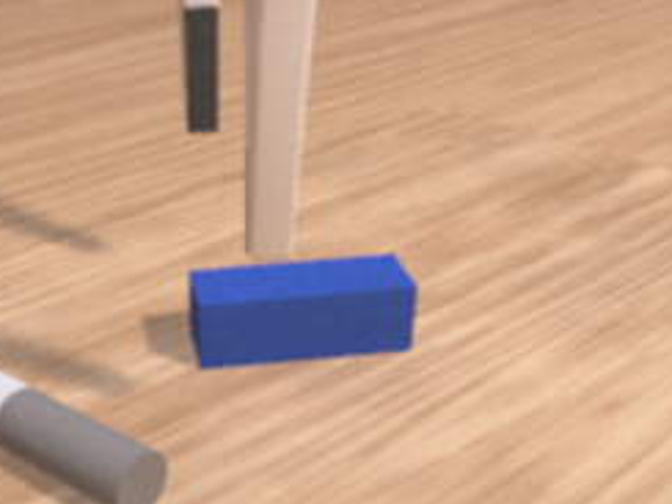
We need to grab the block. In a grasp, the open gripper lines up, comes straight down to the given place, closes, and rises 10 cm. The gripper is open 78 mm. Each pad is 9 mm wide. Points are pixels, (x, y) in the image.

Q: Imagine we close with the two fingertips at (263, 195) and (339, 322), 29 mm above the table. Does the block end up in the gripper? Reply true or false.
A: false
